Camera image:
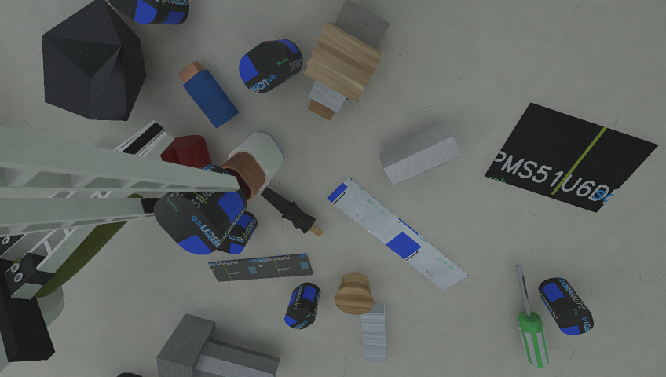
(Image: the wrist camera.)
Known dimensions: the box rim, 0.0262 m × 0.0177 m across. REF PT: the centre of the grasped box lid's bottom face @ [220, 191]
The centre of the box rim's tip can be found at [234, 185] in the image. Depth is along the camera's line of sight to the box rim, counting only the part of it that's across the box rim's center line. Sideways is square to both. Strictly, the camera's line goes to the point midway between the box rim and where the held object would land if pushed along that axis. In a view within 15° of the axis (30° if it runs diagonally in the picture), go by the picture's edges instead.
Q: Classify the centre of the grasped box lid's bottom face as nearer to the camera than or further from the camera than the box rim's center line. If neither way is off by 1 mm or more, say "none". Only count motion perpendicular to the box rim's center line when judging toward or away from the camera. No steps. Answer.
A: Nearer
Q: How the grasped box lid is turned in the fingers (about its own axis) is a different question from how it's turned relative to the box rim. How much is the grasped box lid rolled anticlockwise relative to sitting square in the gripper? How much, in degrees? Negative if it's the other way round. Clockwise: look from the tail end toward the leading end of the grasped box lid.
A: 0
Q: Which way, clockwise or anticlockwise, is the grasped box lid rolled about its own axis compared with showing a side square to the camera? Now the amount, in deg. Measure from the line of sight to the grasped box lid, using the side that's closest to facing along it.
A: 14 deg clockwise
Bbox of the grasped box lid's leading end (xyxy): [193, 164, 247, 216]
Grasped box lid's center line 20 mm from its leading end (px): [200, 212]
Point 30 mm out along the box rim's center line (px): [209, 213]
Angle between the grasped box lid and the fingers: 32 deg
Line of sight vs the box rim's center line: 38 deg
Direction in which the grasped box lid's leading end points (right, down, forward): [0.14, -0.49, 0.86]
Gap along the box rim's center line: 0.020 m
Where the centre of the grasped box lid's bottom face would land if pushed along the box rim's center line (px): [236, 175]
